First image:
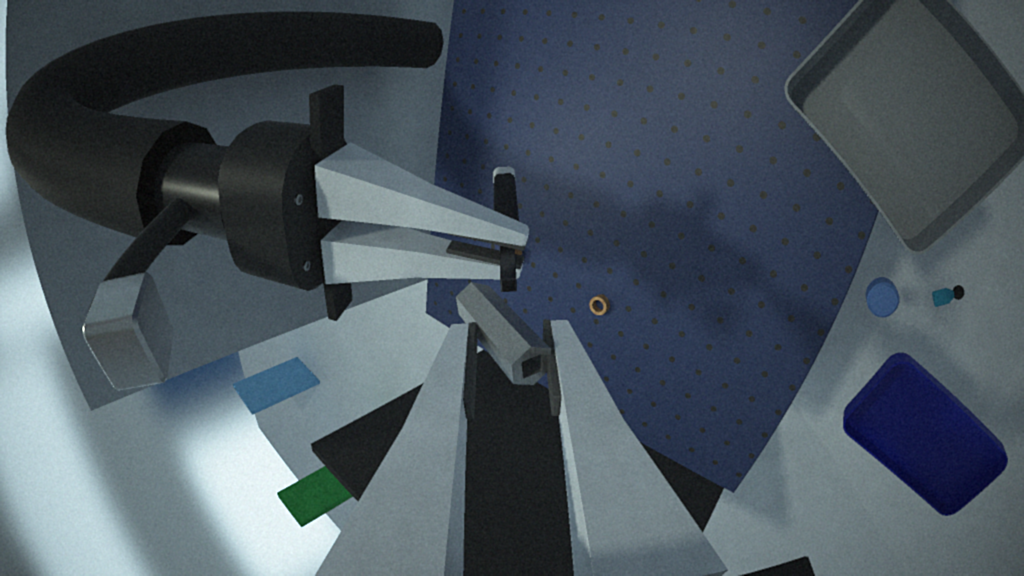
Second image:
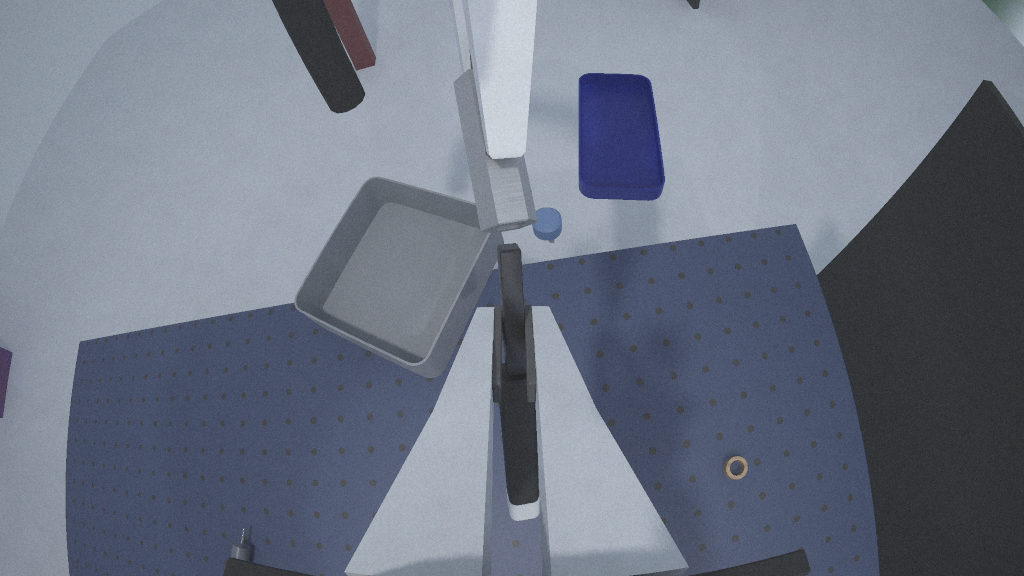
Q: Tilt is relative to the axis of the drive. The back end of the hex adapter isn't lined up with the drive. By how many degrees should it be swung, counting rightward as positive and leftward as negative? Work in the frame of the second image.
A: +8°

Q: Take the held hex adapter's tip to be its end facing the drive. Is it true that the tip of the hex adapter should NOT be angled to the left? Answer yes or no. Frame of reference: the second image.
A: no

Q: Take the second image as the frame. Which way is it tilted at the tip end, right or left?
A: right

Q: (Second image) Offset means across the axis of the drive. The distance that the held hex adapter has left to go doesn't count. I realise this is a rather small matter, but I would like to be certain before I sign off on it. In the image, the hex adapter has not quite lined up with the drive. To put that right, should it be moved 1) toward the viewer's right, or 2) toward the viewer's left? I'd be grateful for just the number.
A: 2

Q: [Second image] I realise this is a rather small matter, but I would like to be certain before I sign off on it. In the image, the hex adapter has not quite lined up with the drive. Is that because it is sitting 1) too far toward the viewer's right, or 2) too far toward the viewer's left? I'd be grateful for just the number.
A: 1

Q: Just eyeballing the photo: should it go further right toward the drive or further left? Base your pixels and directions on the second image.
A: It should go further left.

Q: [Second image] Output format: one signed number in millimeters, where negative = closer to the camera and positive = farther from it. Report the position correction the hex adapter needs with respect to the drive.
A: 13.0

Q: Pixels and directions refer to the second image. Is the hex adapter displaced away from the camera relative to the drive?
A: No

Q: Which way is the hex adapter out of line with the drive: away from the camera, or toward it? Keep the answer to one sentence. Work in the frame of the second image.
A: It is out of line toward the camera.

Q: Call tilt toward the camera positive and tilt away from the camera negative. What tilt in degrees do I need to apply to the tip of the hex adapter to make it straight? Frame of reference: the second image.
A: -25°
